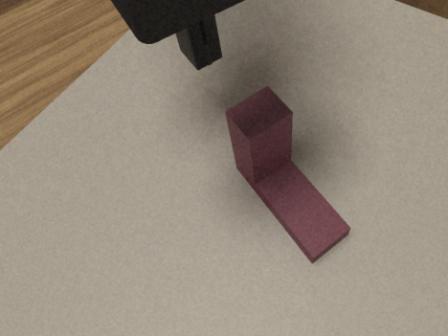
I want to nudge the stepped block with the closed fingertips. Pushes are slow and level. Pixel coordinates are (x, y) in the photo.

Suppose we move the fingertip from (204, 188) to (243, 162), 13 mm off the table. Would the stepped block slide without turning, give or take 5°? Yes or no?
No
